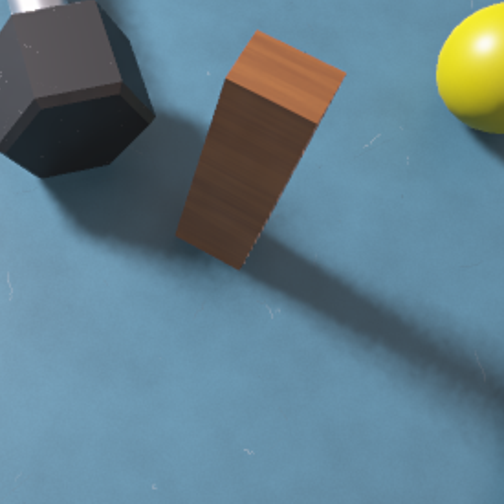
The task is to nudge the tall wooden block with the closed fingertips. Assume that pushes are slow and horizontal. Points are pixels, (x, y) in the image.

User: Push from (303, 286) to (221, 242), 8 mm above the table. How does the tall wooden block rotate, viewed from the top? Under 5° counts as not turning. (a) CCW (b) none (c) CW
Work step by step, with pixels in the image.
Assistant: In the image, it goes mostly left.
The center of mass is at (246, 167). Projected to the push's height, it's at (222, 224).
The push's line passes below the center of mass.
Pushing left, below the center of mass, turns it clockwise.
Answer: c
